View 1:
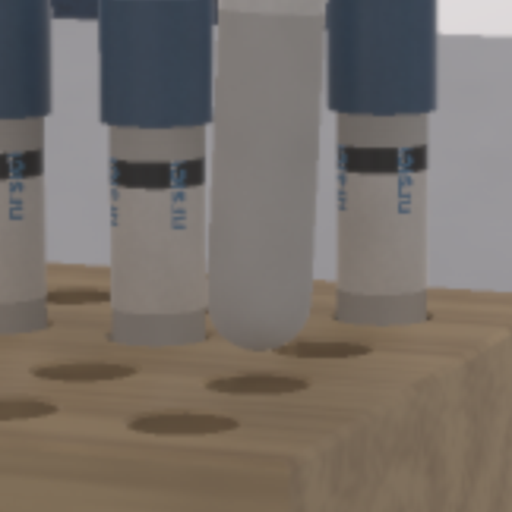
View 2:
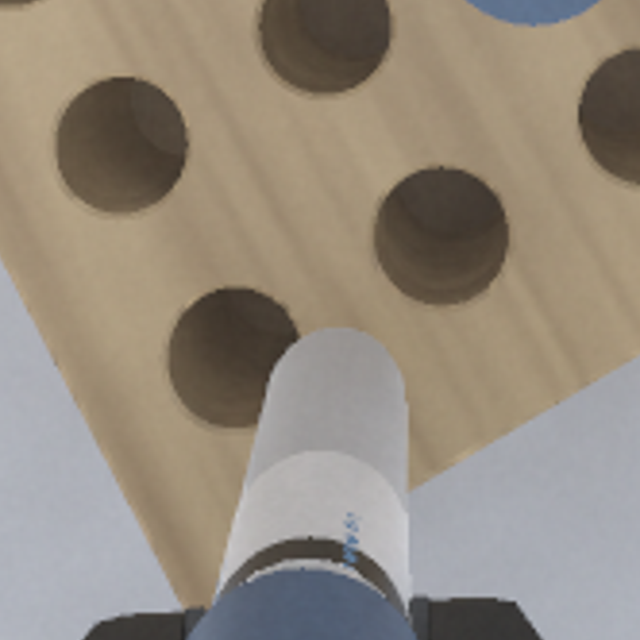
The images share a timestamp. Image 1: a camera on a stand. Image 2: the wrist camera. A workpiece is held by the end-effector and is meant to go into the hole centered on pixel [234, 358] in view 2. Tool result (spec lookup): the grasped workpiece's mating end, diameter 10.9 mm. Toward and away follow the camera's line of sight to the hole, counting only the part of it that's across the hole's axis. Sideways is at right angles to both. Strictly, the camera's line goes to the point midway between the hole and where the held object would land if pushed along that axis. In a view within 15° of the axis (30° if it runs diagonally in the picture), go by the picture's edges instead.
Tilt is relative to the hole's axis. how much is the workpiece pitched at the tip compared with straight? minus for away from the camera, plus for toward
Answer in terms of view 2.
-2°

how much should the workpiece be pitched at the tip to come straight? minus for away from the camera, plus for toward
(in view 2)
+2°

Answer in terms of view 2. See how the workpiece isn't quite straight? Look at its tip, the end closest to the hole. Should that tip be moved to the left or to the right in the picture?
Right

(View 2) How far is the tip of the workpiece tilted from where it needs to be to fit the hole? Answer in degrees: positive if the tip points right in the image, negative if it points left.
-3°

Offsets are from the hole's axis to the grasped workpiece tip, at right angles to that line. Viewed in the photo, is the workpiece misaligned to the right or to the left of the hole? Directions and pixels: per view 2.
Right

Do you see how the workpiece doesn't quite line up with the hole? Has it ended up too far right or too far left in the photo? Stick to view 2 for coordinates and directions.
It's ended up too far right.

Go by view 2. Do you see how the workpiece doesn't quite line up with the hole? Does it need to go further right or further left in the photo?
It needs to go further left.
